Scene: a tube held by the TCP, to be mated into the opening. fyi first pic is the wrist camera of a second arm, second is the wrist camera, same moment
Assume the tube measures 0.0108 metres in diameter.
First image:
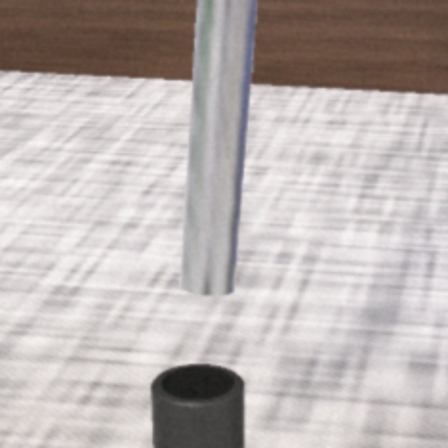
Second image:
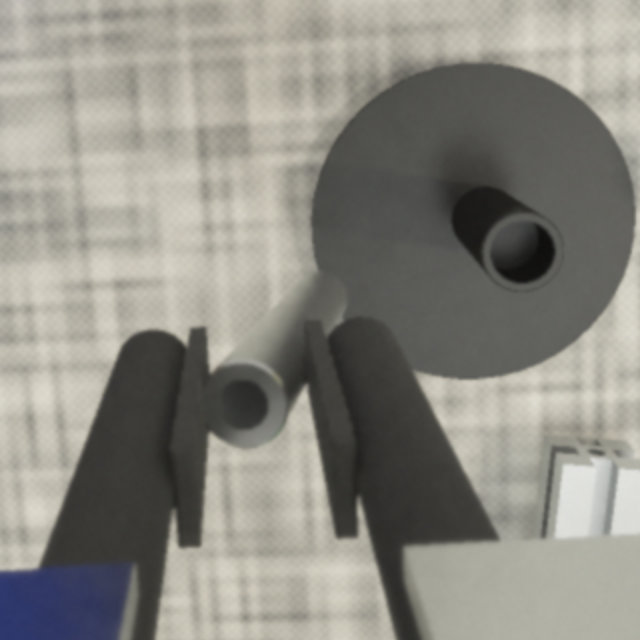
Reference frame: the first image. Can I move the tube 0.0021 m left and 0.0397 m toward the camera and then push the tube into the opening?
No. Tilt the tube's rear end 5.0° left and 5.3° toward the camera, pivoting on its tip. Then make that move, and slide it straight in.
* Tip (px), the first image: [207, 287]
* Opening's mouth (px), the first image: [197, 382]
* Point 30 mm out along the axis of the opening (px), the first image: [193, 211]
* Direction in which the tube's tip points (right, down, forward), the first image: [-0.10, 0.93, 0.35]
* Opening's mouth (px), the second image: [522, 252]
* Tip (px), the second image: [319, 298]
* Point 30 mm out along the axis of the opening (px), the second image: [559, 284]
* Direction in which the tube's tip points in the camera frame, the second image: [0.18, -0.13, 0.97]
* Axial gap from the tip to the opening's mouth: 0.0008 m
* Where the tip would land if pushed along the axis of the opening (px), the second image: [319, 297]
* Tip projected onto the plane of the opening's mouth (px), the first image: [207, 291]
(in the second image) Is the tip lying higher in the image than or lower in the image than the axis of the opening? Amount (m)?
Lower, 0.0094 m
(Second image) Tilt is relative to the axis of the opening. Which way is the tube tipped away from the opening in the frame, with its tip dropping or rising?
dropping
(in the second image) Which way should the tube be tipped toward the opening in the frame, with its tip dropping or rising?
rising
